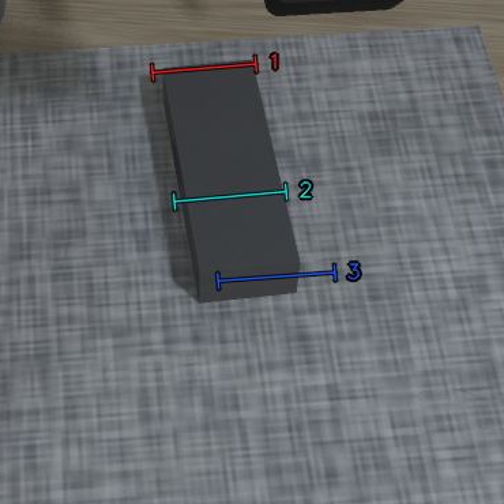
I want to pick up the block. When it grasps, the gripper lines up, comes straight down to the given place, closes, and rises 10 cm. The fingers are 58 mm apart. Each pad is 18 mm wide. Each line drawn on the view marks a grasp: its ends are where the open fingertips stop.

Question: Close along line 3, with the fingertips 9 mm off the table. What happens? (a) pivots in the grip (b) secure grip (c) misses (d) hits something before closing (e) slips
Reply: d
